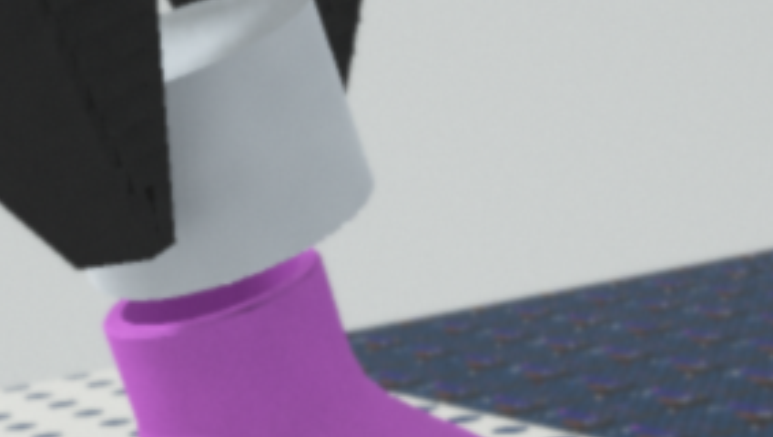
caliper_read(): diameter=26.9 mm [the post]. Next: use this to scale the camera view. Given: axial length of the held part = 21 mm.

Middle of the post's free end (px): (210, 286)
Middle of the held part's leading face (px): (232, 230)
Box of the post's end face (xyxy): [105, 243, 315, 332]
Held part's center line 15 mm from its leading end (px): (184, 102)
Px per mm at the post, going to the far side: 2.3
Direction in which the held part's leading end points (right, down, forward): [0.33, 0.86, 0.38]
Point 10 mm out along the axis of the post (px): (183, 206)
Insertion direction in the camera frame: [0.29, 0.90, 0.33]
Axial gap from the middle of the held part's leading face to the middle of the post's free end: 9.3 mm
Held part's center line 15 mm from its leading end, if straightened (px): (189, 98)
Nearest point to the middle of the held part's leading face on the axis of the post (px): (185, 212)
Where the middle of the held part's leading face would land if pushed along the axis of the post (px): (258, 309)
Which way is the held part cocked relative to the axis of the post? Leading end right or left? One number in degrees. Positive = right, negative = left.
+2
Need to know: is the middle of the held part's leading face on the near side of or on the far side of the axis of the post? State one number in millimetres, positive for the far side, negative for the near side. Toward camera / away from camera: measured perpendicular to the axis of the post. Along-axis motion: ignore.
-14.9
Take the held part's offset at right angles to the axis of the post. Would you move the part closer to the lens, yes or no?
No
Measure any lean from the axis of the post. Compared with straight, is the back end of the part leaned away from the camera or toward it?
Toward the camera
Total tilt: 4 degrees
